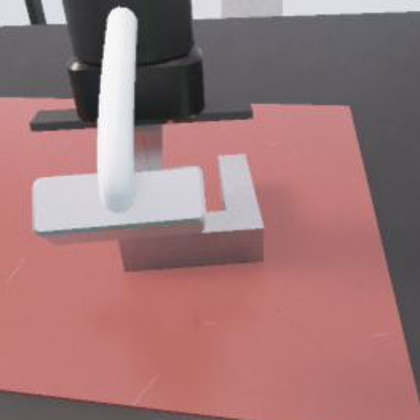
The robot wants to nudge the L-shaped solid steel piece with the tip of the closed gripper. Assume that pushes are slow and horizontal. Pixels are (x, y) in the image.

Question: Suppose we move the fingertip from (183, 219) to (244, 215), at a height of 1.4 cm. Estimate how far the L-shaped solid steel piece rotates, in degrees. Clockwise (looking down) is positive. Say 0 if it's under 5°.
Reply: 0
